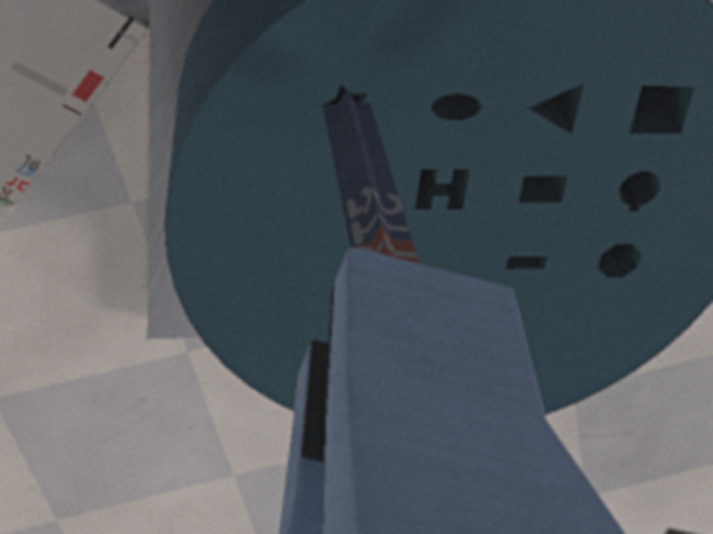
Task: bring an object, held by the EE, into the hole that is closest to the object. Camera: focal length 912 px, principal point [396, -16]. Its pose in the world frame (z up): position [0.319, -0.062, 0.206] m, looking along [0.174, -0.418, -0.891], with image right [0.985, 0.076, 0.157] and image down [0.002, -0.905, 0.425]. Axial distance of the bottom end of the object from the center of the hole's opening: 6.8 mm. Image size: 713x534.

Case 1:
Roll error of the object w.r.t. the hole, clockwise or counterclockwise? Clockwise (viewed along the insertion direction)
clockwise

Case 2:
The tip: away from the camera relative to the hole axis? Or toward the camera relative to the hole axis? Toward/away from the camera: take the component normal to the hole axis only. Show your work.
Tip at [346, 112], hole at [346, 105]
Gap along the axis ≈ 6.8 mm
Pushed straight in, it lands at [343, 93]
Its miss has a component of 12.3 px toward the camera
Scale that way ≈ 4.16 px/mm
Offset = 12.3 / 4.16 = 3.0 mm
So: toward

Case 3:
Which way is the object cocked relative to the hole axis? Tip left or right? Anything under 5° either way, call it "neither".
neither

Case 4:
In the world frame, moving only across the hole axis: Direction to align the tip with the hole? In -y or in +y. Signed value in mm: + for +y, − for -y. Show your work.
Move right ≈ 0.2 mm, along [0.98, 0.22, 0.00]
Move away from the camera ≈ 2.9 mm, along [0.22, -0.98, 0.00]
y: 0.2 × 0.22 + 2.9 × -0.98 = -2.8 mm
So: -2.8

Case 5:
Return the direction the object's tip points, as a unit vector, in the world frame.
[0.00, -0.10, -1.00]

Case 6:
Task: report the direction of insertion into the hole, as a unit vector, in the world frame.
[0.00, 0.00, -1.00]

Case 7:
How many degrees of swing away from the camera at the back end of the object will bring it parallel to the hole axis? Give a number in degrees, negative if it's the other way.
5

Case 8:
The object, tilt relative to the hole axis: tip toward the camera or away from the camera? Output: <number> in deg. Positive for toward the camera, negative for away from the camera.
-5

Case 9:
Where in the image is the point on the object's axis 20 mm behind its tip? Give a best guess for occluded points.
[360, 165]

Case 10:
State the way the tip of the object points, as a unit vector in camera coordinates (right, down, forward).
[-0.17, -0.34, 0.93]

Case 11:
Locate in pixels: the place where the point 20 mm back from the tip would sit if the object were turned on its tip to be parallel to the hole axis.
[359, 175]
